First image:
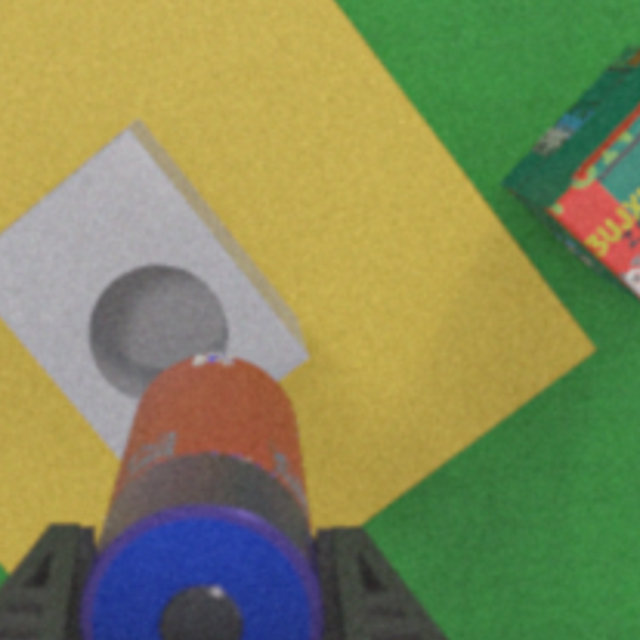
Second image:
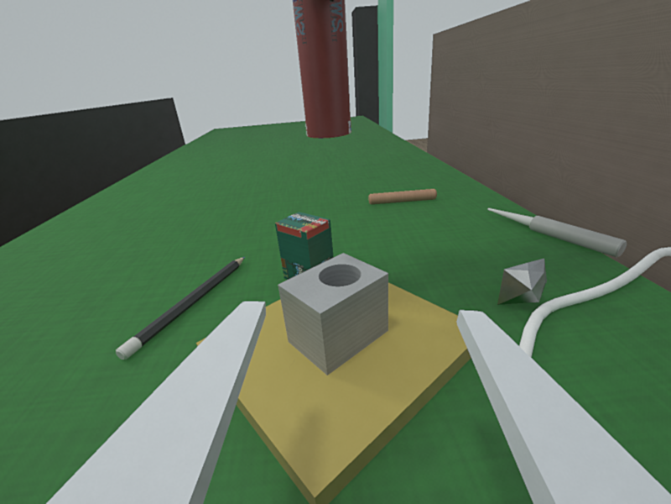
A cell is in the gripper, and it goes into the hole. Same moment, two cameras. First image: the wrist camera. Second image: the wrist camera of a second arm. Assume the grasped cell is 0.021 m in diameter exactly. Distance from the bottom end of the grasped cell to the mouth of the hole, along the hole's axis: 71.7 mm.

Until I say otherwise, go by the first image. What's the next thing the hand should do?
Shift the cell 9.2 mm left. Then guide it straight in.
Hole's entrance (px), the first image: (158, 334)
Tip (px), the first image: (214, 436)
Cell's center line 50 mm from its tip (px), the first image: (206, 554)
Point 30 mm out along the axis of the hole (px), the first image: (152, 369)
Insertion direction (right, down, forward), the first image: [0.05, -0.28, 0.96]
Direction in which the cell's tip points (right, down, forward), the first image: [0.07, -0.28, 0.96]
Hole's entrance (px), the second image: (339, 274)
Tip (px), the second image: (329, 134)
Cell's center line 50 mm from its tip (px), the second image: (319, 3)
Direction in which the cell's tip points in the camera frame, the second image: [0.07, 0.88, 0.48]
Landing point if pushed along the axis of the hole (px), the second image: (339, 266)
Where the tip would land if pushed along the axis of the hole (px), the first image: (213, 336)
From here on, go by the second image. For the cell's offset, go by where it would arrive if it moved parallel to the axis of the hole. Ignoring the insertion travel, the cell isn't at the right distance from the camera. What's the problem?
It's too far from the camera.
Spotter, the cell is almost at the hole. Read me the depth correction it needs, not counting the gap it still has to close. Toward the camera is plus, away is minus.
+9.2 mm
